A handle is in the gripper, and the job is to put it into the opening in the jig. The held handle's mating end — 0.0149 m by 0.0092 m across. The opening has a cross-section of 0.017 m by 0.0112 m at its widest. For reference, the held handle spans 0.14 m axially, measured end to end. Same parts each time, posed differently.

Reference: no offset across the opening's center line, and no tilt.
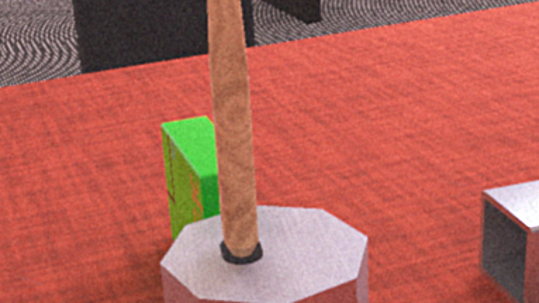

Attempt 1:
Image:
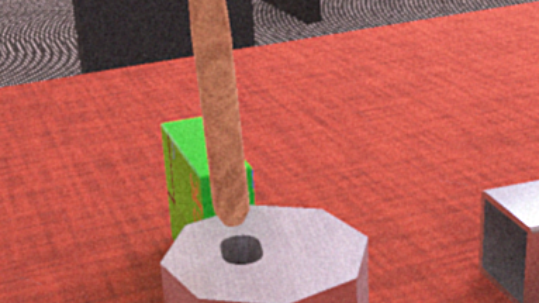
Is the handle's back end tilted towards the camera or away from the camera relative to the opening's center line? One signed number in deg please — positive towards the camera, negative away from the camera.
0
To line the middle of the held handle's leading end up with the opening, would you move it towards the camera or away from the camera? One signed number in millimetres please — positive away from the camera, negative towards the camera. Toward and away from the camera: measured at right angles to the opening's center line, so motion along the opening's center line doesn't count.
1.6
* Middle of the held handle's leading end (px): (232, 218)
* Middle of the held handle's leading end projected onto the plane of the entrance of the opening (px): (235, 252)
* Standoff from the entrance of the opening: 10.2 mm

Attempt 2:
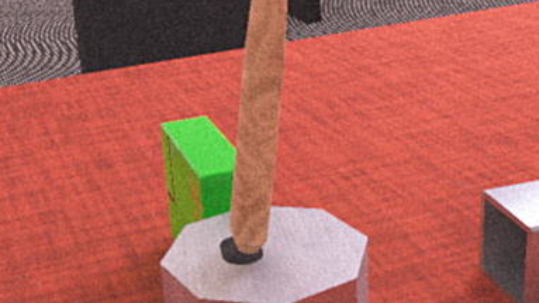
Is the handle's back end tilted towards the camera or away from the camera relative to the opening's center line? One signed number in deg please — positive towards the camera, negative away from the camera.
-1
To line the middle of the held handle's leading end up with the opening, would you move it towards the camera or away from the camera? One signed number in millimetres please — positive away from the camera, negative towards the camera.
-0.3
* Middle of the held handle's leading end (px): (247, 245)
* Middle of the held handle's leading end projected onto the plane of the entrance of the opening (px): (247, 248)
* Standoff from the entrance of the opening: 0.8 mm

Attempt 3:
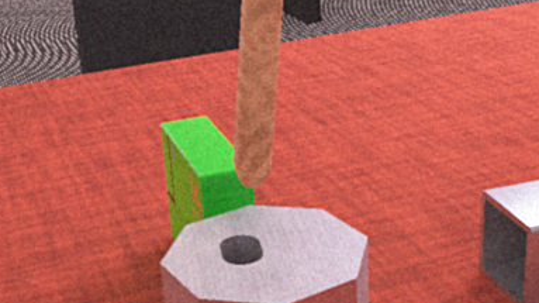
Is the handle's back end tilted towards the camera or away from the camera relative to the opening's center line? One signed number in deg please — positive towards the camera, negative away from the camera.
-1
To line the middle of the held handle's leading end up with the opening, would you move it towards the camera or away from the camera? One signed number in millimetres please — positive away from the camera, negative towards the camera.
-0.6
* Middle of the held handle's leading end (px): (250, 180)
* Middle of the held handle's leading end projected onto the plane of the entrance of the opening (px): (254, 247)
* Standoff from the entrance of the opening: 20.0 mm

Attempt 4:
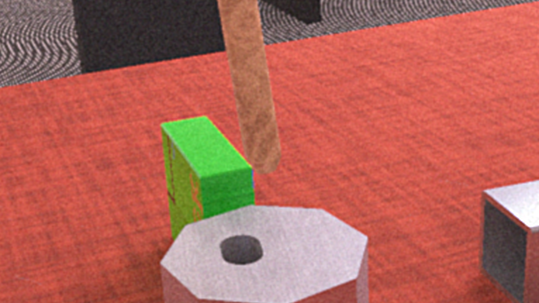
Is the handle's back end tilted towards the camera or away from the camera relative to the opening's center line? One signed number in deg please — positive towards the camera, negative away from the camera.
-4
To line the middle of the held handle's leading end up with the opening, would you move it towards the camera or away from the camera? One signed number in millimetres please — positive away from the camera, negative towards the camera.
-5.6
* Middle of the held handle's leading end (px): (265, 168)
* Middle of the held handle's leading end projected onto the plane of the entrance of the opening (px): (269, 237)
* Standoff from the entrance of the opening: 21.1 mm

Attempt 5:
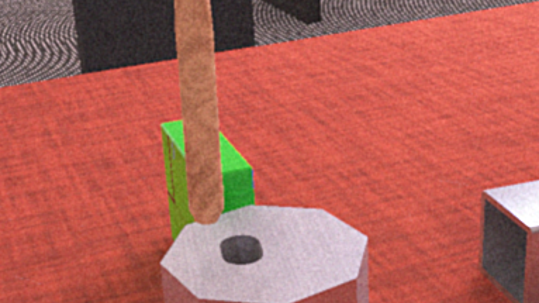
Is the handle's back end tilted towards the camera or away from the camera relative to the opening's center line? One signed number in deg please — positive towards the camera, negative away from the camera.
-4
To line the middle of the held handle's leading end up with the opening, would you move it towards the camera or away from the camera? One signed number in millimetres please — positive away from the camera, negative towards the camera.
0.9
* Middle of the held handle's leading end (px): (207, 218)
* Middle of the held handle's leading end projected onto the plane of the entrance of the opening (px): (210, 253)
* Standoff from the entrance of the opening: 10.7 mm

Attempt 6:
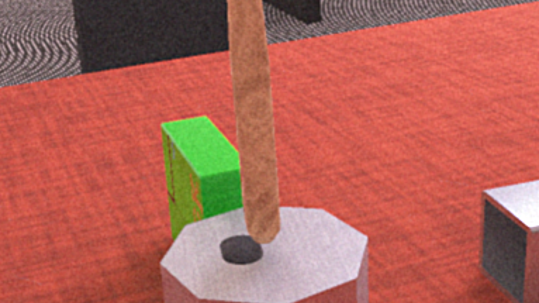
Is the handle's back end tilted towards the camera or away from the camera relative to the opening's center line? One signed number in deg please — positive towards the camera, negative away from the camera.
6
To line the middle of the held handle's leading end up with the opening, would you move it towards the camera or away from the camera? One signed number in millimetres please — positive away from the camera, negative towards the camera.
-0.8
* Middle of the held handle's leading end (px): (263, 234)
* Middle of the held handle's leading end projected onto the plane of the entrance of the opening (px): (264, 246)
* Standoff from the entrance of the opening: 3.6 mm

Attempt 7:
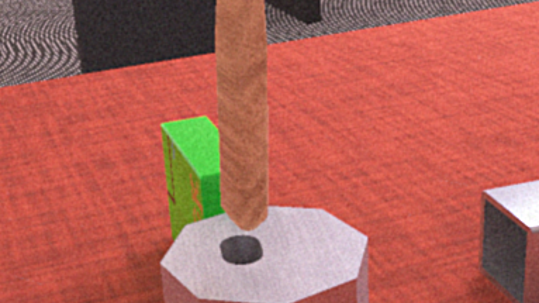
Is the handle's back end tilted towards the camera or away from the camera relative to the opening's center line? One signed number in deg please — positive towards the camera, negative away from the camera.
11
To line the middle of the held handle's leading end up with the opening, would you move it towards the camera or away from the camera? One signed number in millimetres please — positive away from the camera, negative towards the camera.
4.7
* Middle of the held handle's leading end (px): (244, 220)
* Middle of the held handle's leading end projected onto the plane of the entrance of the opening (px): (246, 257)
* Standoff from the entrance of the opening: 10.9 mm
